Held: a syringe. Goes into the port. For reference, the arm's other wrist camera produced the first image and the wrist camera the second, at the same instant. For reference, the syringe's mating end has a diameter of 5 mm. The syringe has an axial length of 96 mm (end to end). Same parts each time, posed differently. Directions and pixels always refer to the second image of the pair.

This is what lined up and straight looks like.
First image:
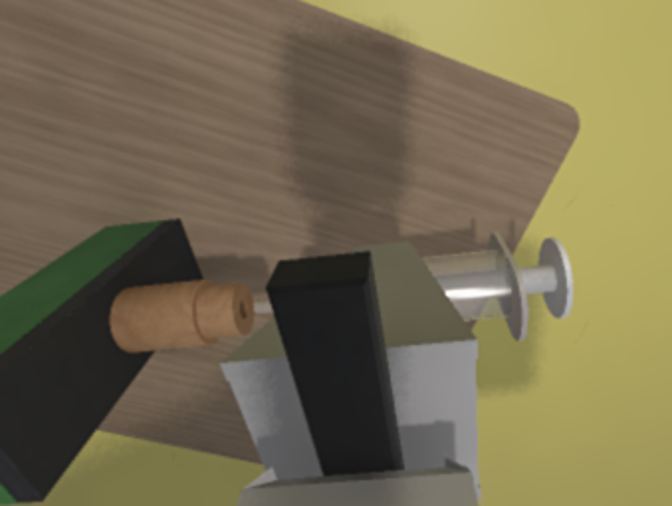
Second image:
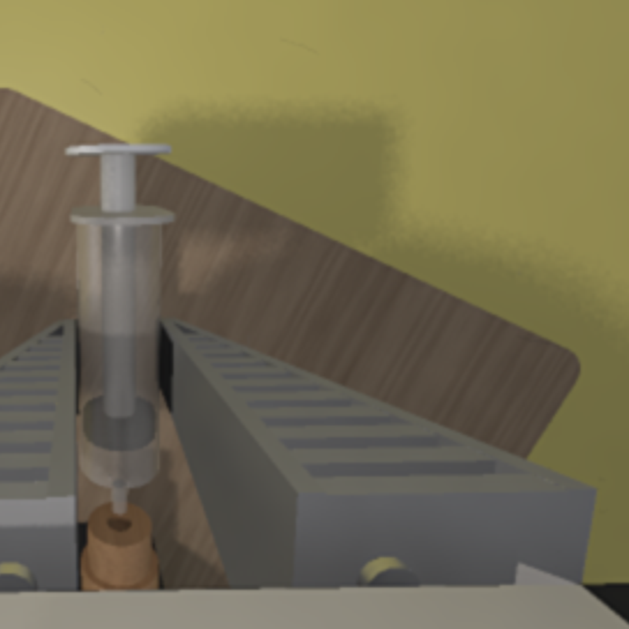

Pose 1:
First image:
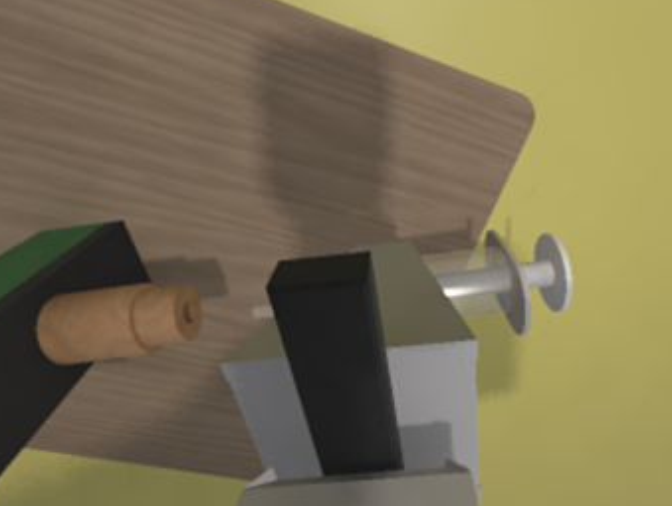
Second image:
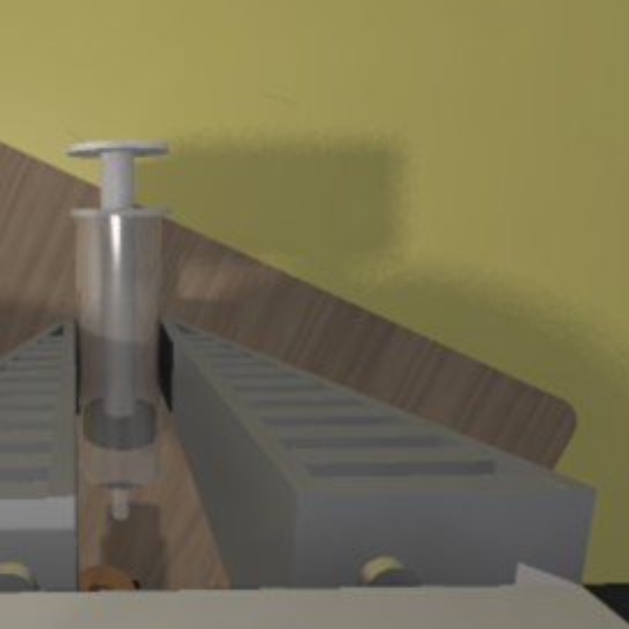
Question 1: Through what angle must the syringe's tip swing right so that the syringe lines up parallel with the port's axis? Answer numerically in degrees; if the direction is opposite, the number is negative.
0
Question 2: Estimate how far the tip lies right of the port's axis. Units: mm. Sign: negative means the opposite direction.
5
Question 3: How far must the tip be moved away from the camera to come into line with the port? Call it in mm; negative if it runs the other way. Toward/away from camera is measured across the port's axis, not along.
-4

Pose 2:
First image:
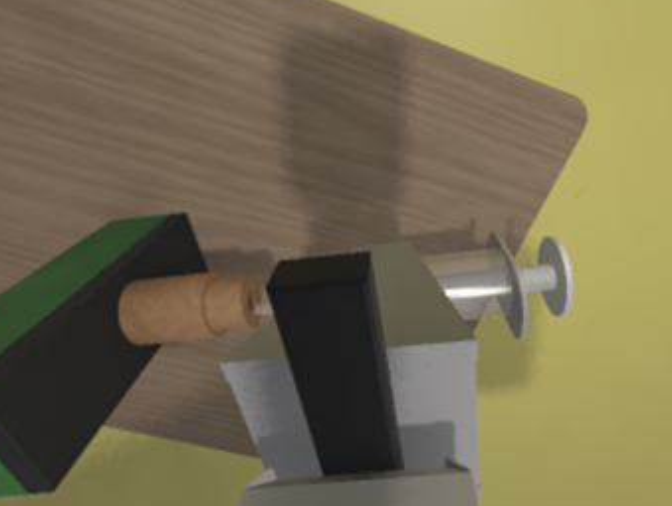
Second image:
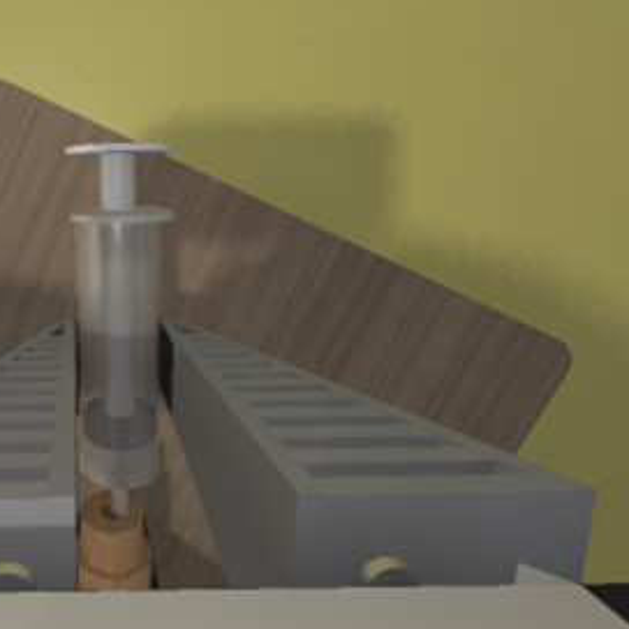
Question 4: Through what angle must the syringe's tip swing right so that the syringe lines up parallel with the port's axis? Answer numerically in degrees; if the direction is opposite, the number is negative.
0
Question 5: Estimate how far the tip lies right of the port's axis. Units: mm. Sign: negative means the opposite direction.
2
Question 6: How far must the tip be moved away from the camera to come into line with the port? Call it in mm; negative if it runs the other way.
1
